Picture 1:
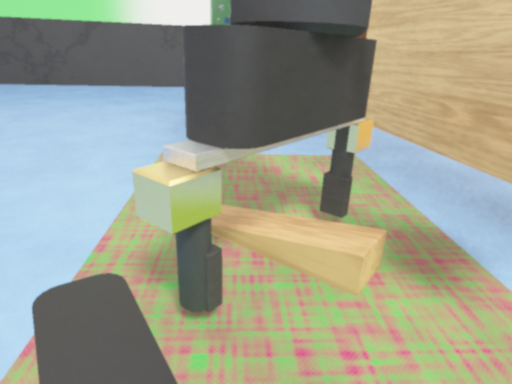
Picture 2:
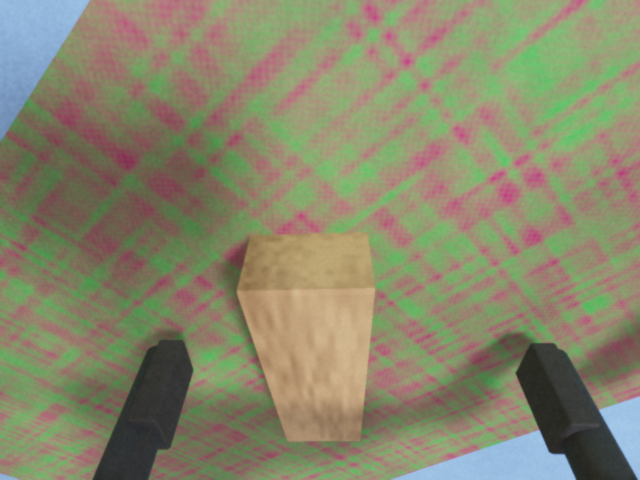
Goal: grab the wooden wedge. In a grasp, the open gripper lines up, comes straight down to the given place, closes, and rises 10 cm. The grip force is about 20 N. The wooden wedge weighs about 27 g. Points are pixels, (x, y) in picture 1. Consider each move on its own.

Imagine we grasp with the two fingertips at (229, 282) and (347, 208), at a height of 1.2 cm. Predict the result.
It's held firmly, and lifts cleanly.

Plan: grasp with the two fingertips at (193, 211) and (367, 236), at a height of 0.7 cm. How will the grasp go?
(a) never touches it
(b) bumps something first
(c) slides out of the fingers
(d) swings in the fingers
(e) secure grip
c

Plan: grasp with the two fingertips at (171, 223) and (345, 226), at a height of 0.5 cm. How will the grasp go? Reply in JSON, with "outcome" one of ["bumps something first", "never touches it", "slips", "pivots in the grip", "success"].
{"outcome": "slips"}

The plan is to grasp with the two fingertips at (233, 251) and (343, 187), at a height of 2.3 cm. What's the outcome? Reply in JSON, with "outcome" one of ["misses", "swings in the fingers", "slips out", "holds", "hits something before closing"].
{"outcome": "misses"}

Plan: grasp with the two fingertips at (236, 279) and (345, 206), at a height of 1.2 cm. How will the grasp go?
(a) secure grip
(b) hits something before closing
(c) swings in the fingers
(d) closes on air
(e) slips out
a

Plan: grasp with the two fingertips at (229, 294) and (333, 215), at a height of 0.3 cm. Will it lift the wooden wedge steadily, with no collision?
Yes.
